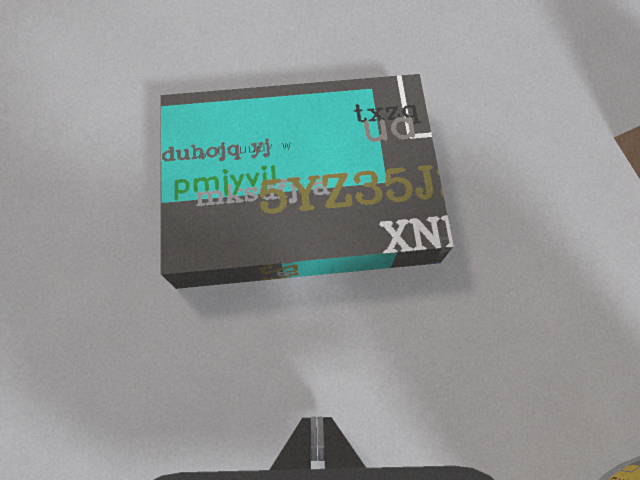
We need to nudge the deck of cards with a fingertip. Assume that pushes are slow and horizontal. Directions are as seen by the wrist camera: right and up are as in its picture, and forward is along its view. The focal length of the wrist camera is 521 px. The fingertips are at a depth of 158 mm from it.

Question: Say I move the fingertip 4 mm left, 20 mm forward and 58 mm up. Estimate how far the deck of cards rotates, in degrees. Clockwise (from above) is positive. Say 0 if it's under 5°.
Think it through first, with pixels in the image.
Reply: The push goes from [316, 422] to [304, 231].
In the image, it goes mostly up.
The center of mass is at [300, 179].
The push's line passes through the center of mass.
Pushing up, through the center of mass, slides it with almost no turn.
Answer: 0
